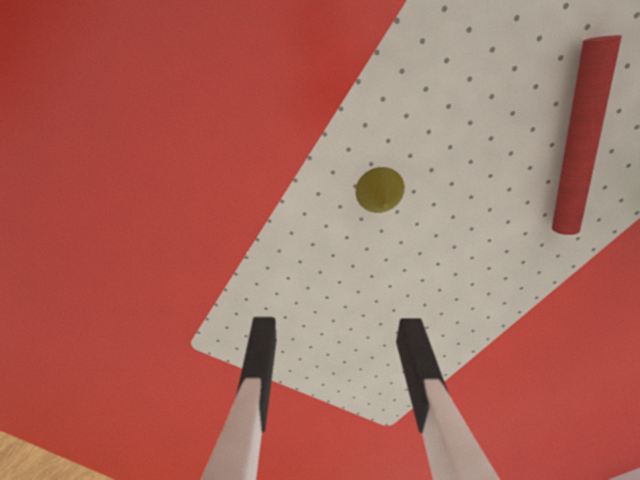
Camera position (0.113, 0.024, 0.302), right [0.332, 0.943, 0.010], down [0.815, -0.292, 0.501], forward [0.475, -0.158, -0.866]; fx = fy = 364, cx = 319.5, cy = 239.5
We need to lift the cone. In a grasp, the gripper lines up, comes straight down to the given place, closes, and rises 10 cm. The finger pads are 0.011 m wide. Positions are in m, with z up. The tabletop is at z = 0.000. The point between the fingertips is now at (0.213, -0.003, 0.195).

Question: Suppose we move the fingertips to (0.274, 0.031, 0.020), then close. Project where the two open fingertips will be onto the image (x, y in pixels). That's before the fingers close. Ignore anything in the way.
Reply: (357, 225) and (411, 226)

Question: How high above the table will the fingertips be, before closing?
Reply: 0.020 m

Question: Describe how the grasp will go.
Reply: The fingers miss it, and close on air.
